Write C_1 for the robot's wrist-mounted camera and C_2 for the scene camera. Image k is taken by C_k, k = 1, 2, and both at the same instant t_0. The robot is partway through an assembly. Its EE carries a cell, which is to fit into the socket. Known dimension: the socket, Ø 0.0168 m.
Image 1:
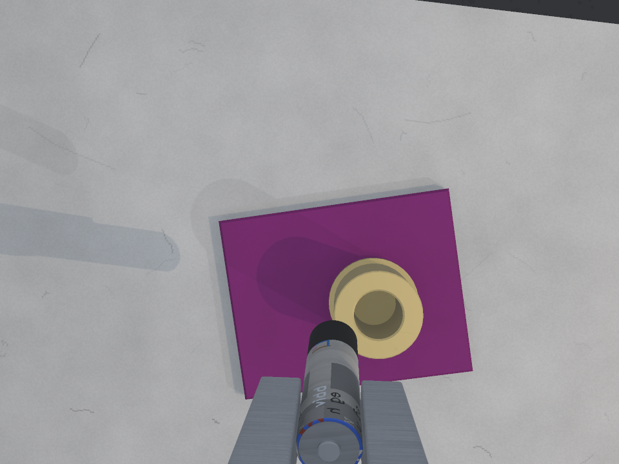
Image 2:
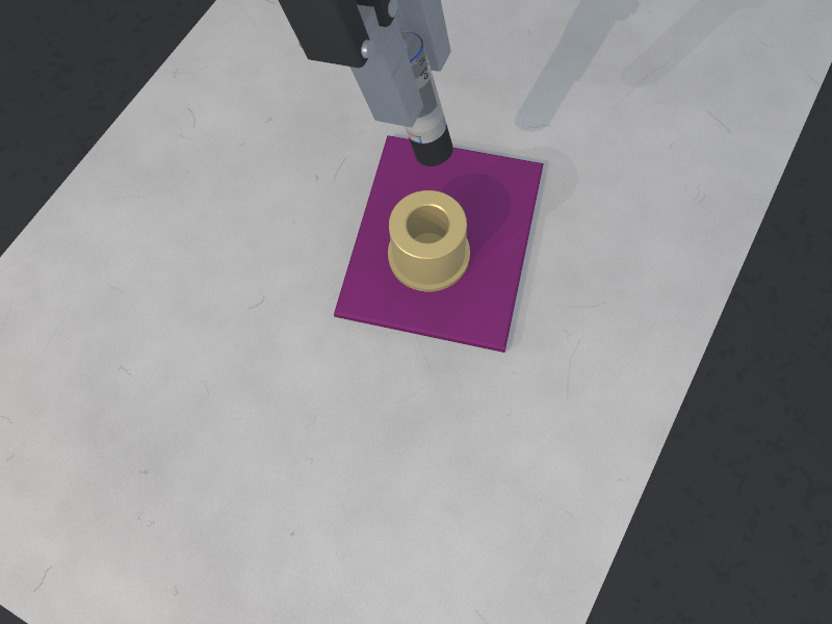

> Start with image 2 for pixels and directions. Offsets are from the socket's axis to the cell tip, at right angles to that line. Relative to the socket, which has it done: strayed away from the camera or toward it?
away
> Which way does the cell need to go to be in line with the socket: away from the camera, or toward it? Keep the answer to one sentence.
It needs to go toward the camera.
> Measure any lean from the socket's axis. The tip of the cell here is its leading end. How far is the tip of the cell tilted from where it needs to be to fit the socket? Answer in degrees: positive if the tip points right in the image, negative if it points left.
+11°
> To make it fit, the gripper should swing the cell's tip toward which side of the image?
Left
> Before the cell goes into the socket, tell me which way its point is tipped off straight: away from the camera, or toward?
Toward
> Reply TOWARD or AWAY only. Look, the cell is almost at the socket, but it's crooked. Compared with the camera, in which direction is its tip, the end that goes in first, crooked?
TOWARD
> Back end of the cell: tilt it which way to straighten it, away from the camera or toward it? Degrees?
Toward the camera, 5°
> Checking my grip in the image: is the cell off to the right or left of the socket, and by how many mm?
Right, 3.3 mm
